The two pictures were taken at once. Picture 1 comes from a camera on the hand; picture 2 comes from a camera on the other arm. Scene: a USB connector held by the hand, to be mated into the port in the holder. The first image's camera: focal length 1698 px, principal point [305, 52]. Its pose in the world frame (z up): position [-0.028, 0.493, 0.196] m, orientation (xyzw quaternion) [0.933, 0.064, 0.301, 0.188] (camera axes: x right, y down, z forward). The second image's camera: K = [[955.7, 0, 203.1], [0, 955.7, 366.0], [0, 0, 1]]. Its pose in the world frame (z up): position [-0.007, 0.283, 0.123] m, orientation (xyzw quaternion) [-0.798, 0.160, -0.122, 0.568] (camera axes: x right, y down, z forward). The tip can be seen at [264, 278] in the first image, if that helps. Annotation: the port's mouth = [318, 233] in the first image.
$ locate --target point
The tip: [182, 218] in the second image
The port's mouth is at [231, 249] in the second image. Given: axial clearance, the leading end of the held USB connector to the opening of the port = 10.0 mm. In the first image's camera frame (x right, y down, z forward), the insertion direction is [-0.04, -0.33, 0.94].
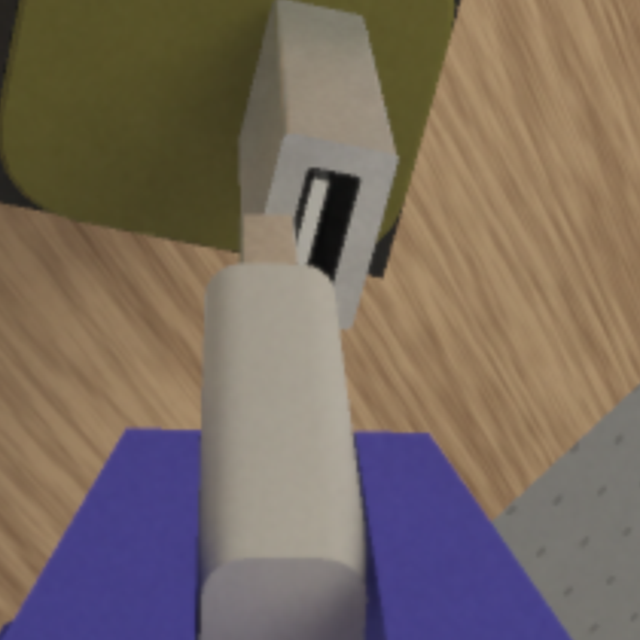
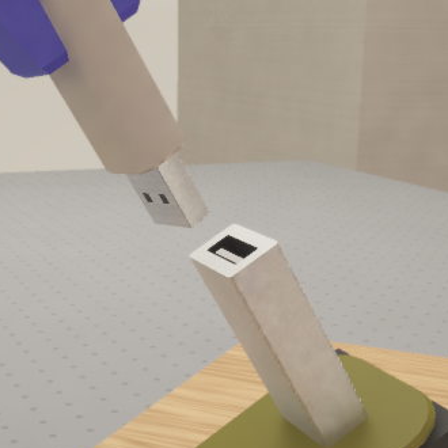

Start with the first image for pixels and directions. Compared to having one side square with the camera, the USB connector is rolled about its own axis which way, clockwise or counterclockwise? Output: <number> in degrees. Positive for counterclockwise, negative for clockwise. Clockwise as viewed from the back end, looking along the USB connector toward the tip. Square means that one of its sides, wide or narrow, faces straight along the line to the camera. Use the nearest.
-4

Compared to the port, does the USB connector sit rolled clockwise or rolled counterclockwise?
Counterclockwise

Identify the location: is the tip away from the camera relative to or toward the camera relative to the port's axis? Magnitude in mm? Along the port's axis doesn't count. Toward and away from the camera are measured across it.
Toward, 1.0 mm

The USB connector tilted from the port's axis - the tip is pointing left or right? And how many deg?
0°
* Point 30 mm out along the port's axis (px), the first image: [338, 409]
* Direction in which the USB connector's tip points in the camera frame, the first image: [-0.04, -0.33, 0.94]
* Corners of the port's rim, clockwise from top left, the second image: [205, 250], [228, 234], [258, 248], [235, 265]
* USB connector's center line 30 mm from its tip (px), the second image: [88, 56]
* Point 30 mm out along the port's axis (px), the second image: [146, 96]
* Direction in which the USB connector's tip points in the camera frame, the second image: [0.46, 0.75, 0.47]
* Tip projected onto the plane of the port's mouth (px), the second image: [209, 266]
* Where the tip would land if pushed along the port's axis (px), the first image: [262, 228]
